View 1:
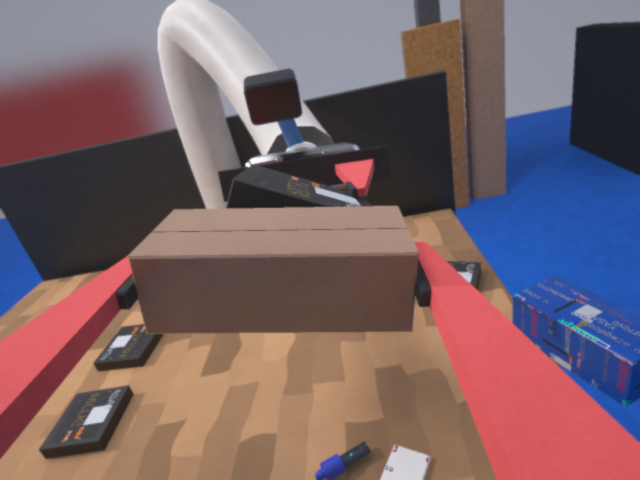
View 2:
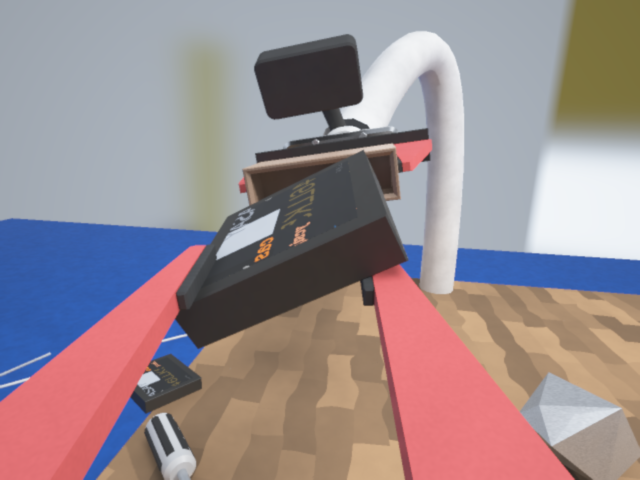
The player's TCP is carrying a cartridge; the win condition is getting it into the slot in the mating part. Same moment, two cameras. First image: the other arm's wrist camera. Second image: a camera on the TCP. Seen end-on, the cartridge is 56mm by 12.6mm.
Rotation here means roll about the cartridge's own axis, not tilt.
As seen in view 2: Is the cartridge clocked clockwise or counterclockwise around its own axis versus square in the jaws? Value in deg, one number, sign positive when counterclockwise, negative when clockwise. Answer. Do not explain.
25
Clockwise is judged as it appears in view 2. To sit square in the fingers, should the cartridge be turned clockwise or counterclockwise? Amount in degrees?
25° clockwise
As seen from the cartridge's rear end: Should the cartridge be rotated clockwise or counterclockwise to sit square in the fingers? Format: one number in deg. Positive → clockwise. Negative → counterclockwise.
25
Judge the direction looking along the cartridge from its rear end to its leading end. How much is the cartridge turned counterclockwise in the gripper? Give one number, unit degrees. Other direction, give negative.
25
